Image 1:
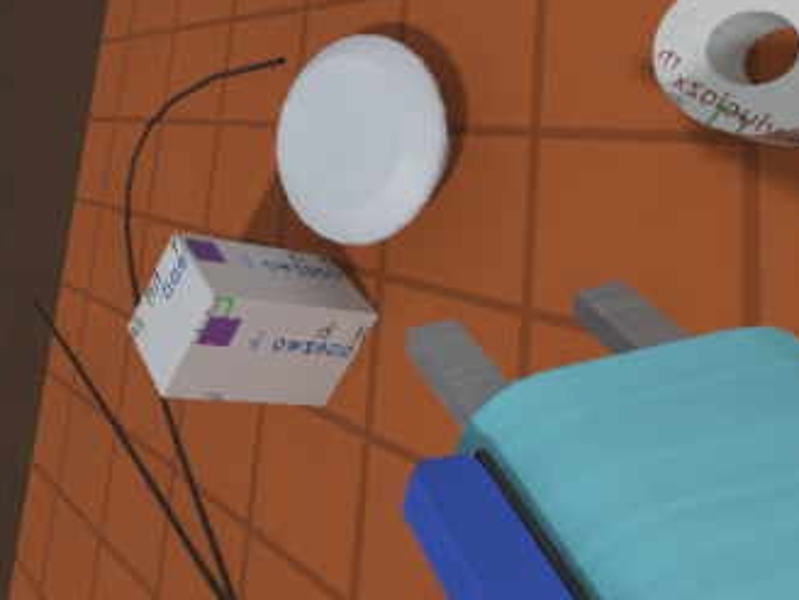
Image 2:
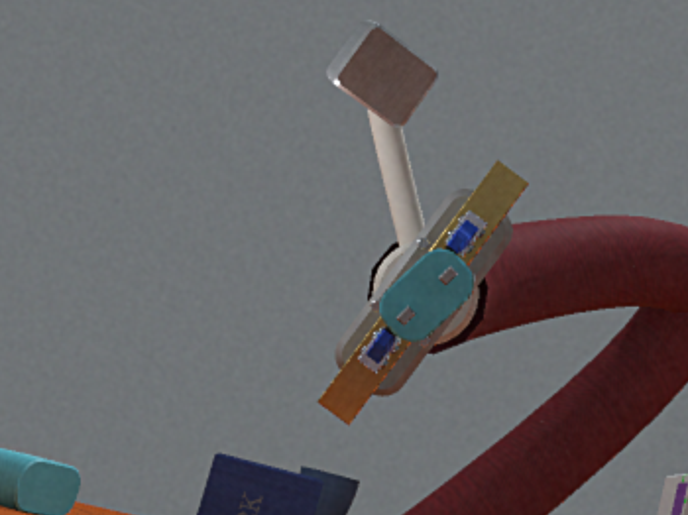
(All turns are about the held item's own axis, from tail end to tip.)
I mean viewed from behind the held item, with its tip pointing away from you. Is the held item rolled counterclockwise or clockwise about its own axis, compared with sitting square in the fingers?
counterclockwise
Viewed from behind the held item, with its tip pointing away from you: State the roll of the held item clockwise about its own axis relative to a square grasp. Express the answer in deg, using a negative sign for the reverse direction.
-9.9
